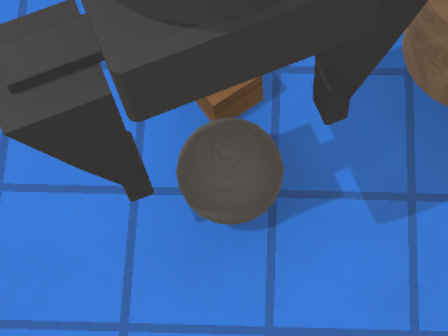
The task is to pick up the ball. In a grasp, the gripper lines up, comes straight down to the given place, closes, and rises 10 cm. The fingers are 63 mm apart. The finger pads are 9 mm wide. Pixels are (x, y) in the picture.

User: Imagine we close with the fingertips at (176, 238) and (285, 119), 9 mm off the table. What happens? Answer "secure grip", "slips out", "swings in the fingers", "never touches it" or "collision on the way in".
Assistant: secure grip
